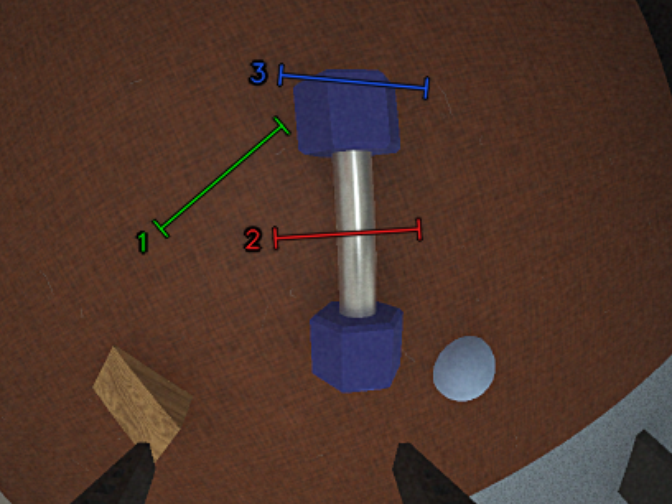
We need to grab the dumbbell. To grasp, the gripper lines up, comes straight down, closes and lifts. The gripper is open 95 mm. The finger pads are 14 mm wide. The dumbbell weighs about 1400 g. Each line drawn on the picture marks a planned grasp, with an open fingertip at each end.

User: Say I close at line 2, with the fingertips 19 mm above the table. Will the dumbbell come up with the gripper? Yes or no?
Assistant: Yes
